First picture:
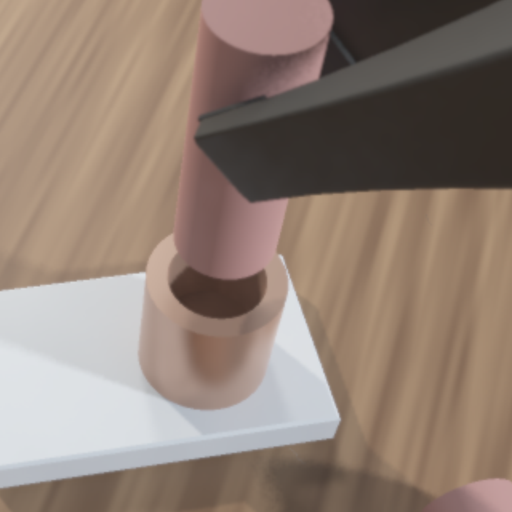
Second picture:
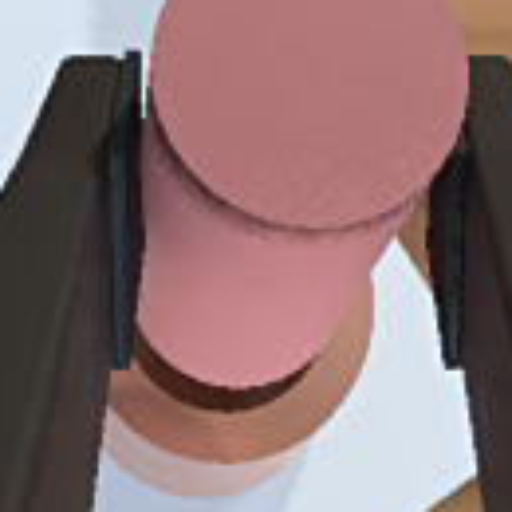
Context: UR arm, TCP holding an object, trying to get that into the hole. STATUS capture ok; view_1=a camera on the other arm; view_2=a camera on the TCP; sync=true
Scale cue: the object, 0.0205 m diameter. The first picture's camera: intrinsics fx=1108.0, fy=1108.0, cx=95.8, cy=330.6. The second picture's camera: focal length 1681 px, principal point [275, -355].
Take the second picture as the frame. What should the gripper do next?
It's lined up and straight, so guide it straight in.
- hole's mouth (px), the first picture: [217, 278]
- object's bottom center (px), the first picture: [225, 238]
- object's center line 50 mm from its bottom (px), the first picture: [261, 38]
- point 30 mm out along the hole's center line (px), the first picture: [236, 178]
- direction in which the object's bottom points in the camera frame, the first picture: [-0.02, 0.57, 0.82]
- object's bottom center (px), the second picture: [237, 267]
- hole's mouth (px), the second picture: [225, 297]
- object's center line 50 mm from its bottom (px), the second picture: [300, 91]
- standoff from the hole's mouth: 12.9 mm
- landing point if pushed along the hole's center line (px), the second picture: [226, 297]
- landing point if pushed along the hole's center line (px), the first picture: [217, 278]
